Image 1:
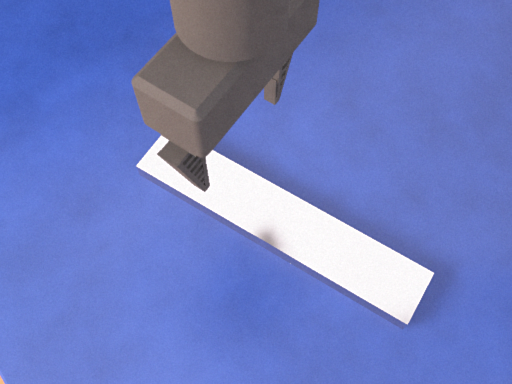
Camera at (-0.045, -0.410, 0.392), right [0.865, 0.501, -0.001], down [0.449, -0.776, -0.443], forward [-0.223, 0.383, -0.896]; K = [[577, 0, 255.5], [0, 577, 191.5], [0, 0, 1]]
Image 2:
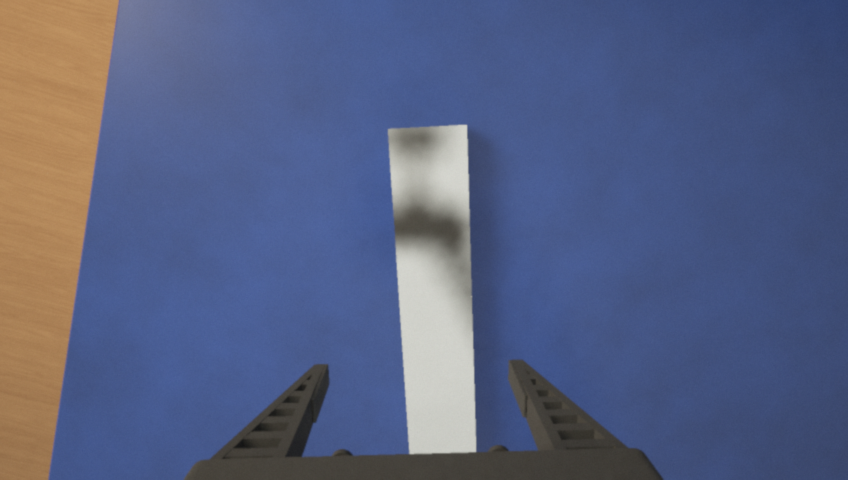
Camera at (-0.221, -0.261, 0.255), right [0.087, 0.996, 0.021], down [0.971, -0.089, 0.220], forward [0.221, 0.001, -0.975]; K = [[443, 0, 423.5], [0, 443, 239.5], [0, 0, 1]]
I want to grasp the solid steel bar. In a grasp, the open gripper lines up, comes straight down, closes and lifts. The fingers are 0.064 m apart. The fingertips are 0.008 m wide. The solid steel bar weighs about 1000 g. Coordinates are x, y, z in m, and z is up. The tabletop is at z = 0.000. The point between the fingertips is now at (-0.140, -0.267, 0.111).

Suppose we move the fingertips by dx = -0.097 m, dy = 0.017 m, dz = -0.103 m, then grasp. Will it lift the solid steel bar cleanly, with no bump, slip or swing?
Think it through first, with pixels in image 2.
Open fingertips: (372, 108) and (491, 107)
Their height above the table: 0.008 m
Way in: clear.
Between the pads: nothing. They close 0.005 m to the side of it.
Answer: No
